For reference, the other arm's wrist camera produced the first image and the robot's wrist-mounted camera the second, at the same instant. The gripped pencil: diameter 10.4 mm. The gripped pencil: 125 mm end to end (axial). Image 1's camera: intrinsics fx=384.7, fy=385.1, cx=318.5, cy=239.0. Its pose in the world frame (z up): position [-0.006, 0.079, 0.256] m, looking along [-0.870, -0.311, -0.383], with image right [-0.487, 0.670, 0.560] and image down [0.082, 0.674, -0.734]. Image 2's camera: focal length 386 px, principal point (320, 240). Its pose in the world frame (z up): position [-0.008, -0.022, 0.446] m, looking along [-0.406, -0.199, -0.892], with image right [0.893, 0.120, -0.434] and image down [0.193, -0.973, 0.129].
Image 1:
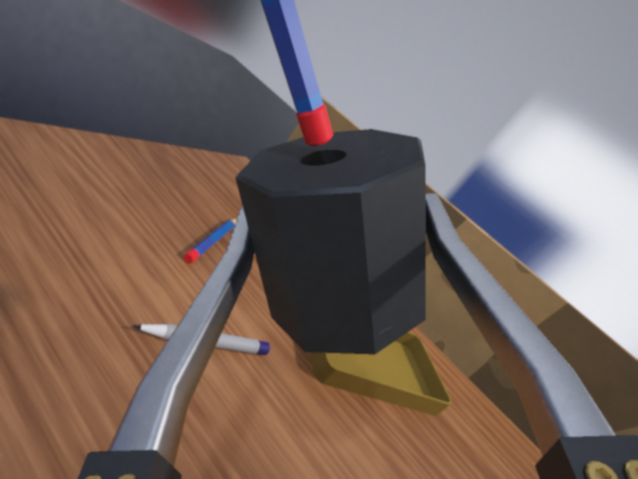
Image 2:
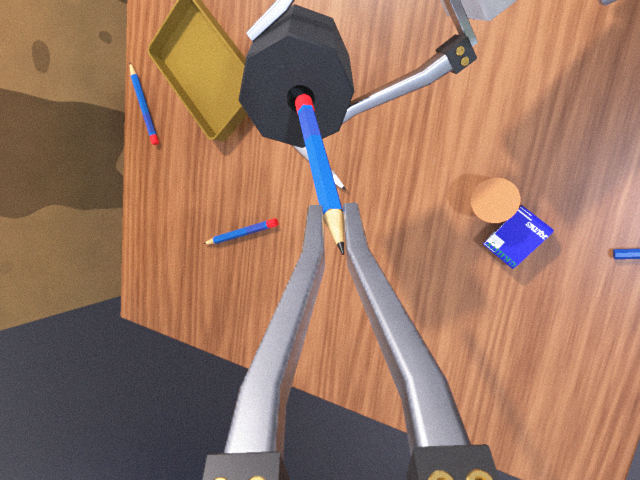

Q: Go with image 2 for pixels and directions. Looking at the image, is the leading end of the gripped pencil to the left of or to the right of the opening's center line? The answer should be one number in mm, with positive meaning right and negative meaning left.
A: 1.9
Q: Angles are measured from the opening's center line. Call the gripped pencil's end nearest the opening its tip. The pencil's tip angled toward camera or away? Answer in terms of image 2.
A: toward
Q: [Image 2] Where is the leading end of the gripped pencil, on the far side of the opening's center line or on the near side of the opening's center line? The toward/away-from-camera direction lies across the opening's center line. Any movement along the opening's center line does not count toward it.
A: near side
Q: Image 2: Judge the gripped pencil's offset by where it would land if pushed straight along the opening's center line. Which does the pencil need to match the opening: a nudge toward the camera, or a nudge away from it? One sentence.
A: It needs a nudge away from the camera.
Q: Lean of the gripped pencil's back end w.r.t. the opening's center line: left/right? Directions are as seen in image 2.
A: right
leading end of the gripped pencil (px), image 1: (319, 140)
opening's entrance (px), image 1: (322, 157)
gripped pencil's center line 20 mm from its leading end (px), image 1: (302, 85)
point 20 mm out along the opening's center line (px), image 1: (315, 102)
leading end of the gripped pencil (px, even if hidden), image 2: (303, 101)
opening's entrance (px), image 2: (300, 99)
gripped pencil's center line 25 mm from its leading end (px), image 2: (309, 123)
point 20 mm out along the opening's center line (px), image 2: (299, 113)
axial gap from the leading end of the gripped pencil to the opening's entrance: 6.9 mm
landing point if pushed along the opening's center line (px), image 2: (303, 97)
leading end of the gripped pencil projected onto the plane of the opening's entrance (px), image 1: (322, 159)
